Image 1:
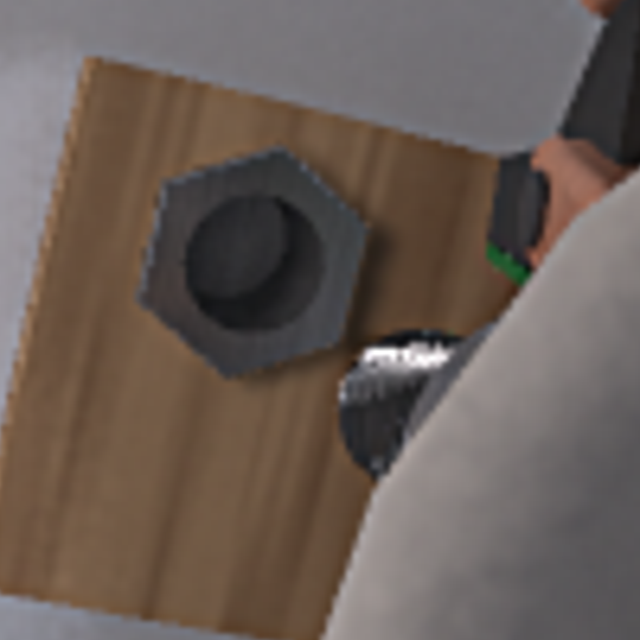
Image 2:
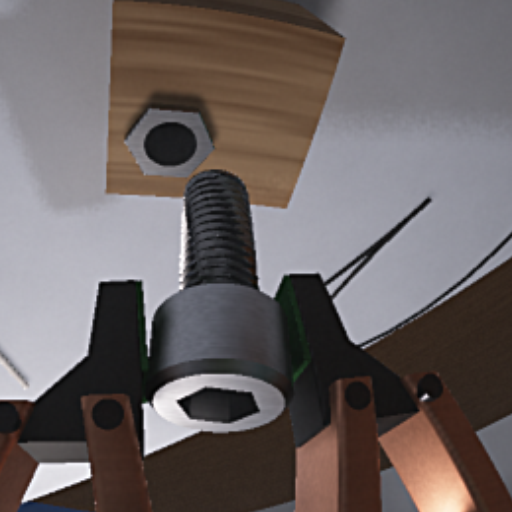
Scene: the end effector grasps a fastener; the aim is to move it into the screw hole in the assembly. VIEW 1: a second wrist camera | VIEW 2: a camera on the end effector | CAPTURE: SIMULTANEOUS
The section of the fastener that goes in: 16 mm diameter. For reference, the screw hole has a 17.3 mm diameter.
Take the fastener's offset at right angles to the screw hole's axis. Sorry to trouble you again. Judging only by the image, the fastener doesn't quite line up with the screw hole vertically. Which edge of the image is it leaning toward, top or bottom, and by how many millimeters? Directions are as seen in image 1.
Bottom, 9 mm
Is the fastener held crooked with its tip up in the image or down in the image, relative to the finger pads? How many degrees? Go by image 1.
Unclear from this view: probably between 12° up and 21° down. I'd look again from closer, or from another side.
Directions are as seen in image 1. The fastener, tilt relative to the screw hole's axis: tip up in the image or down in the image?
Down
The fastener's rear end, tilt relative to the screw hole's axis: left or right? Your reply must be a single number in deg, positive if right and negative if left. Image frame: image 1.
1
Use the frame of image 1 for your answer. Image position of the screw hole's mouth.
(254, 264)
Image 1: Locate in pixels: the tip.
(414, 408)
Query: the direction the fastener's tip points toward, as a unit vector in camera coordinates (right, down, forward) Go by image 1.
[-0.19, -0.09, 0.98]
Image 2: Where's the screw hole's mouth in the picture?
(170, 144)
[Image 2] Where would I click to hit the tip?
(215, 194)
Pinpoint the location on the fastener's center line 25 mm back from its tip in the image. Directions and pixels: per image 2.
(218, 269)
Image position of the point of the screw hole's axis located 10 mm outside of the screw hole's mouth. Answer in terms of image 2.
(173, 161)
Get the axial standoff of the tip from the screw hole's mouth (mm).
41
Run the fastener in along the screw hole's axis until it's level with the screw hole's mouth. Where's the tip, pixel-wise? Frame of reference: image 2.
(194, 117)
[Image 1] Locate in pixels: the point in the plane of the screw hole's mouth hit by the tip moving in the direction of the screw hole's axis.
(329, 331)
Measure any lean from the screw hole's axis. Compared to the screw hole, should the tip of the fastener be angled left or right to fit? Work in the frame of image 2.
Left.
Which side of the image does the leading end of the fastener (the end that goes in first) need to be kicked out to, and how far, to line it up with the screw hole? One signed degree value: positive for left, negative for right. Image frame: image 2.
7°
